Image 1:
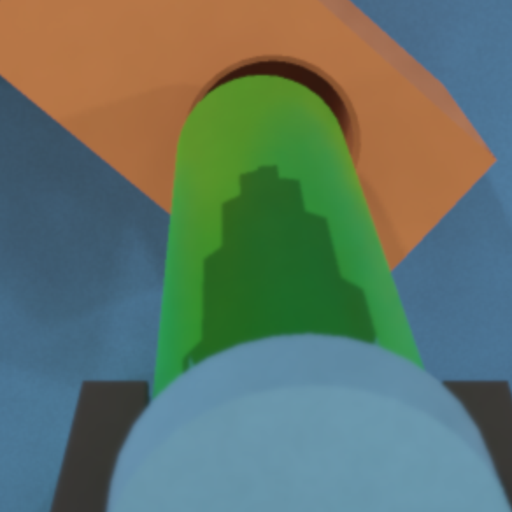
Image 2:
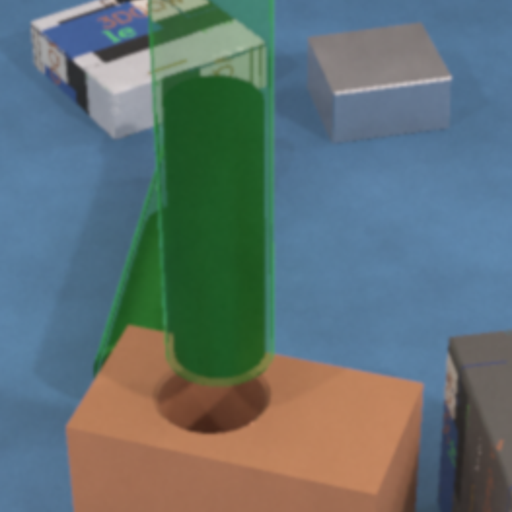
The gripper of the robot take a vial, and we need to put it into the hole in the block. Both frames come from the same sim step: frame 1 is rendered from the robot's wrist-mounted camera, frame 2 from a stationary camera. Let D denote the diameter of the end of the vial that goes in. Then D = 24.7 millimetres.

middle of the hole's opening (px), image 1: (271, 144)
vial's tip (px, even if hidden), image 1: (261, 158)
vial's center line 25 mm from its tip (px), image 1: (266, 205)
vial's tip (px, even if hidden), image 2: (219, 355)
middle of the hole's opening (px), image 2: (211, 395)
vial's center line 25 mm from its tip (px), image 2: (217, 266)
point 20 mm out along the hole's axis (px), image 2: (209, 326)
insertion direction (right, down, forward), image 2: [0.07, 0.76, 0.65]
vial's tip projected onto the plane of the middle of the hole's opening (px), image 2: (220, 394)
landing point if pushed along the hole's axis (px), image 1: (258, 139)
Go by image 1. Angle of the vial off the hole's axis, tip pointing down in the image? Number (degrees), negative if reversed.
0.0
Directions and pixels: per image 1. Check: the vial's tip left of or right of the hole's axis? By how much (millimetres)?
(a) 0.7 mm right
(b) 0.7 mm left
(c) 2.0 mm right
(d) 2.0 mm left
d
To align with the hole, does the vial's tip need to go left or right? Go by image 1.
right
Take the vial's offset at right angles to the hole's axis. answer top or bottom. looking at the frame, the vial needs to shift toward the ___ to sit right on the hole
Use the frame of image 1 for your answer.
bottom
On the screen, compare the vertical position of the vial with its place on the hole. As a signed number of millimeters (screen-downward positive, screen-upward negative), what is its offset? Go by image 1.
-0.7 mm
